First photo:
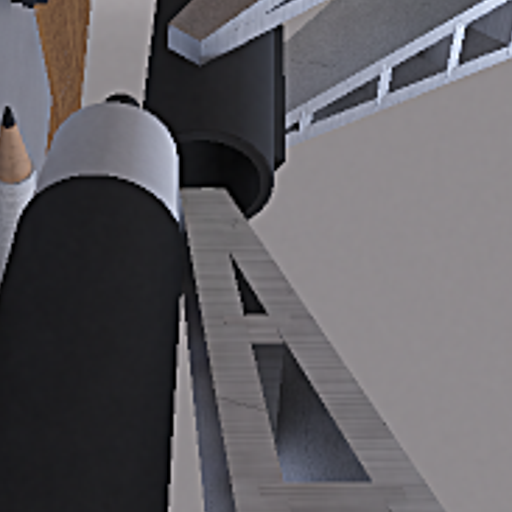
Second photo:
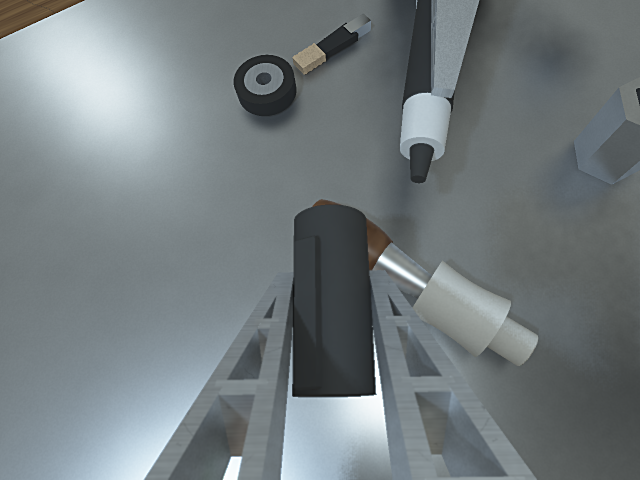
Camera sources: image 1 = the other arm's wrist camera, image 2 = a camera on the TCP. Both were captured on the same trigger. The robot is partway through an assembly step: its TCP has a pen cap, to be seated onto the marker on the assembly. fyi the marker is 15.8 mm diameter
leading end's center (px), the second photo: (330,220)
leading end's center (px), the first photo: (203,182)
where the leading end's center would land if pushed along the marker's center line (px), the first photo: (199,278)
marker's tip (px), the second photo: (418,179)
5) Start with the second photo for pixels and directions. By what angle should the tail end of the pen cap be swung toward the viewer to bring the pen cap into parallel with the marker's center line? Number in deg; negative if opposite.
-1
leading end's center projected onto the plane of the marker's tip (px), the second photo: (343,150)
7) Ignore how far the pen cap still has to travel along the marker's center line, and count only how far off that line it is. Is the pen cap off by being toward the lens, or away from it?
Toward the lens, 11 mm.
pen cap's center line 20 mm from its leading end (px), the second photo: (331,289)
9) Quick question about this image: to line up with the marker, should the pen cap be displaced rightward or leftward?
It should be displaced rightward.
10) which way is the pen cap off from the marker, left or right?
left
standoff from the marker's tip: 23 mm
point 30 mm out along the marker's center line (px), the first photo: (138,8)
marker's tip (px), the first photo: (121,110)
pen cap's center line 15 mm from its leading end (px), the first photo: (207,115)
